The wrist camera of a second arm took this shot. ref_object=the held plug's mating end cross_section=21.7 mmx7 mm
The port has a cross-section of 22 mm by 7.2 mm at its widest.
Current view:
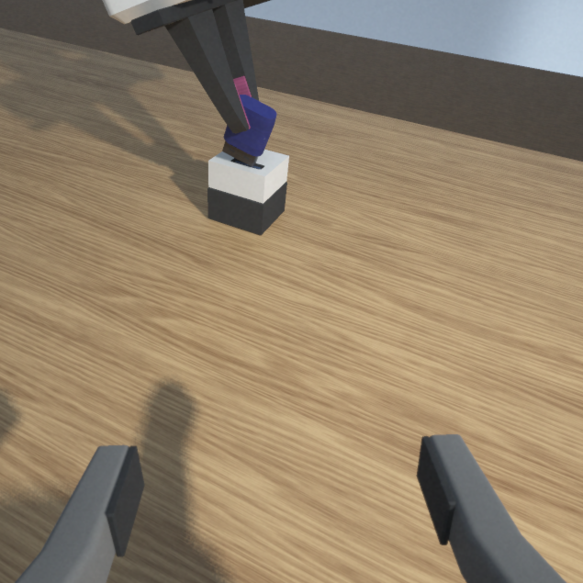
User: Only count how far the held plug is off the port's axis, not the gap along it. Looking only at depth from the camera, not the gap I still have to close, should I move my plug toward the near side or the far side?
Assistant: Toward the far side.
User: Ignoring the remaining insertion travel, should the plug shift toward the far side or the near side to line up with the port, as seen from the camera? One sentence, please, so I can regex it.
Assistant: It should shift toward the far side.
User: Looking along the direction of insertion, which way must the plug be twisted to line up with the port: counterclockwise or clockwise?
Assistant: clockwise
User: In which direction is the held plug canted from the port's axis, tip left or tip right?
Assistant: Left
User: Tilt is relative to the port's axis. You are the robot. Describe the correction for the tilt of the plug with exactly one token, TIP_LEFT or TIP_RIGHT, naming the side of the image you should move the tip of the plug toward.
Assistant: TIP_RIGHT
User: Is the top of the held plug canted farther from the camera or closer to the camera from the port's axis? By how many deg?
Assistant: Closer, 17°
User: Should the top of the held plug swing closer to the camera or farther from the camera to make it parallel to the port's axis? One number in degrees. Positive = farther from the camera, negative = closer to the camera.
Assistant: +17
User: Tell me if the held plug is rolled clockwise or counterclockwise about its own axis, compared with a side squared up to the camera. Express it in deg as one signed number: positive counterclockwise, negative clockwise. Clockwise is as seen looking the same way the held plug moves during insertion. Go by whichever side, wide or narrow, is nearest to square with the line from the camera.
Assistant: -10
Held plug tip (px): [239, 156]
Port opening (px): [247, 163]
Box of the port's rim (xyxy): [229, 157, 265, 170]
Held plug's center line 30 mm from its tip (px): [252, 117]
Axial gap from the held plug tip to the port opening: 5.5 mm
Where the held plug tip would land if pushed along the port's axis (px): [239, 164]
